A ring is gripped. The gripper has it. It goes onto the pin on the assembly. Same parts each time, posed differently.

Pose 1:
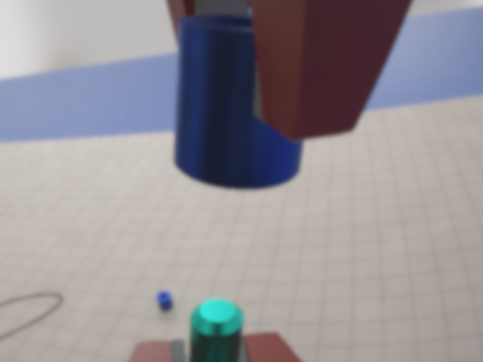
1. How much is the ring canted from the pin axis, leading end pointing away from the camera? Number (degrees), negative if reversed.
-3
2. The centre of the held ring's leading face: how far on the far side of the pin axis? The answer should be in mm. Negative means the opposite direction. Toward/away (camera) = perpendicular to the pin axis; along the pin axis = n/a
-0.4

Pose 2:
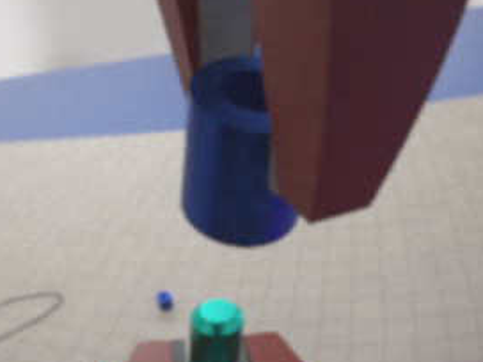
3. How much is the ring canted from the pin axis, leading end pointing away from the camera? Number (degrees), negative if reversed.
14

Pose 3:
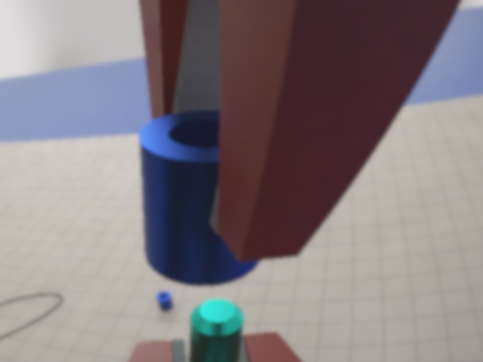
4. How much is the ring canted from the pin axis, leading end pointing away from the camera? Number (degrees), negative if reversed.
0
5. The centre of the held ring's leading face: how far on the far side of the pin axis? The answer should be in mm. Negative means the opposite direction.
-1.0

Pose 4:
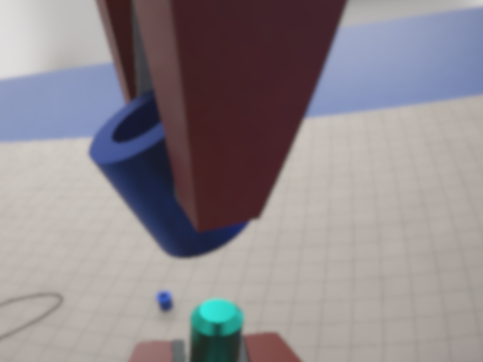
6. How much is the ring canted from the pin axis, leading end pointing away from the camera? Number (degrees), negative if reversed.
9
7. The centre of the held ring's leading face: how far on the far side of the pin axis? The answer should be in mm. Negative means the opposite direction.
2.3

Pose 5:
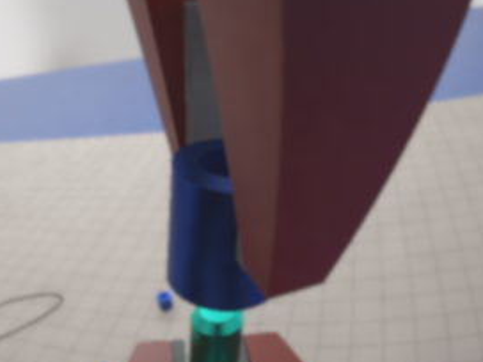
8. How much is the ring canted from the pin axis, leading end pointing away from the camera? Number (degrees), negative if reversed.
-1
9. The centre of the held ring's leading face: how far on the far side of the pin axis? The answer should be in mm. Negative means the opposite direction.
-1.6

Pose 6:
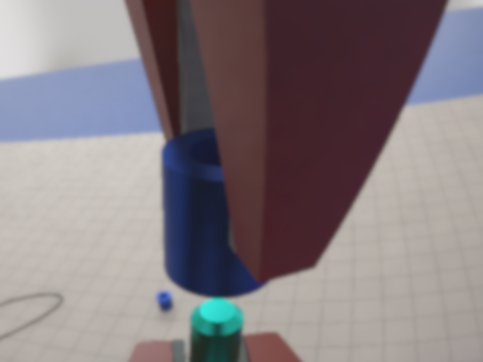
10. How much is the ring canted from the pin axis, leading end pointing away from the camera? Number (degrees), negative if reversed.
0
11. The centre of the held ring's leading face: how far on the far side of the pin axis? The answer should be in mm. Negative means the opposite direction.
0.0

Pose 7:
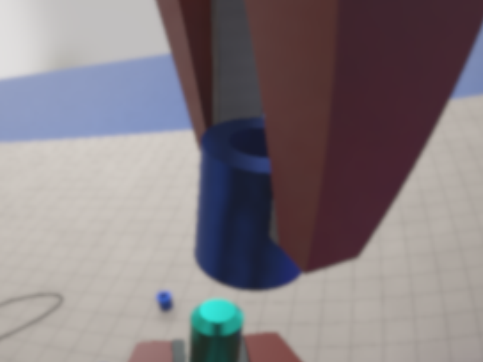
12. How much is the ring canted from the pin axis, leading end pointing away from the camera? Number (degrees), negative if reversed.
1

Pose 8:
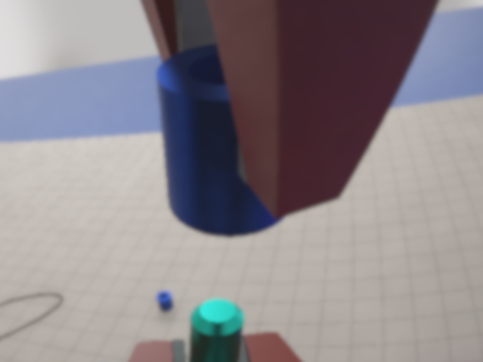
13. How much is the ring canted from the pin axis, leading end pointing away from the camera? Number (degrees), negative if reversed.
8
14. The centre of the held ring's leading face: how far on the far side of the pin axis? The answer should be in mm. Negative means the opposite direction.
-1.6
